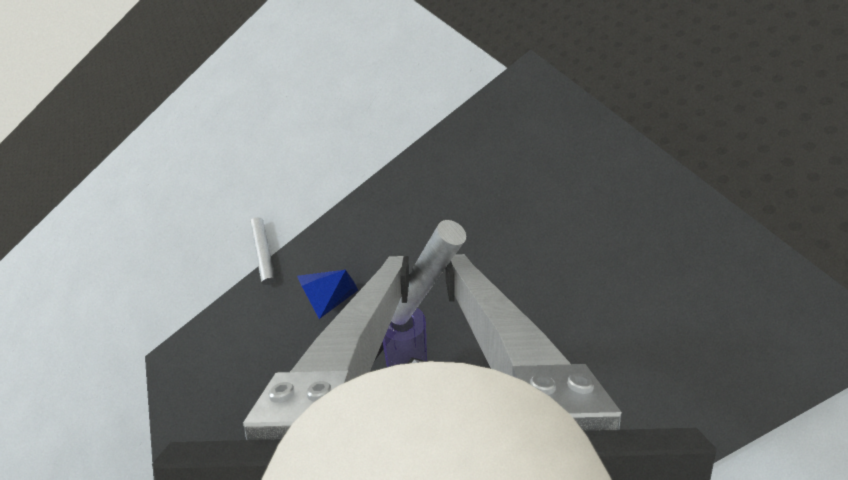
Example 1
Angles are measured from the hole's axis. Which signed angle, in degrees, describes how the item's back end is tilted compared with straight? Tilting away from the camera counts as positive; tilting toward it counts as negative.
-16°
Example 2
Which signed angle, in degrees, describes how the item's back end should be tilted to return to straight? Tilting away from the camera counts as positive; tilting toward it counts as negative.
+16°
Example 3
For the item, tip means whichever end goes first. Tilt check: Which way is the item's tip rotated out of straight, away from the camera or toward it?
The tip is rotated 16° away from the camera.
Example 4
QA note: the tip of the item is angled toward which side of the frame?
Left
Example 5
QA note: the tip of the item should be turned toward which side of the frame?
Right
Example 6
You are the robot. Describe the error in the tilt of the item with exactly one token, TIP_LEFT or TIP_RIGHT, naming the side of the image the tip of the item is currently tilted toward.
TIP_LEFT
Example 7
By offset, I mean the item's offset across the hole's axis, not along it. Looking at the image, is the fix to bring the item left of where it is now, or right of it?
The fix is to bring it right.
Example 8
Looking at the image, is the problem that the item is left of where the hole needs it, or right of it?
It's left of it.
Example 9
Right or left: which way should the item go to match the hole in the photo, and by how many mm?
Right, 2.1 mm
